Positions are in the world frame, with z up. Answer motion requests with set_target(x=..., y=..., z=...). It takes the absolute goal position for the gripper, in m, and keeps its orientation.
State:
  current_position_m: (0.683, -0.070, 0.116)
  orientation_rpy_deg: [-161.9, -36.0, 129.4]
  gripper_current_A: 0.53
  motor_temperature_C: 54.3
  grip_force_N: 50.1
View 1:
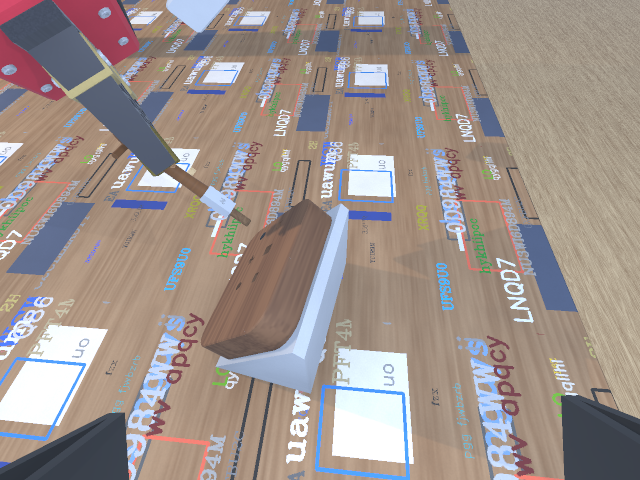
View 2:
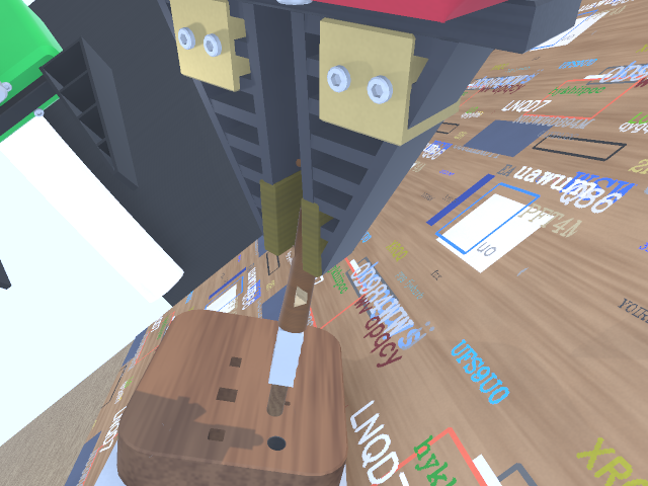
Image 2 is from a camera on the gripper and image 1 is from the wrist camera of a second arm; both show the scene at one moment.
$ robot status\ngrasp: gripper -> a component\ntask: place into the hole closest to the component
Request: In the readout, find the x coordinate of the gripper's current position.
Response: 0.683
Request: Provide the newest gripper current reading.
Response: 0.53 A
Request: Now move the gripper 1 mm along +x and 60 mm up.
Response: set_target(x=0.684, y=-0.070, z=0.176)
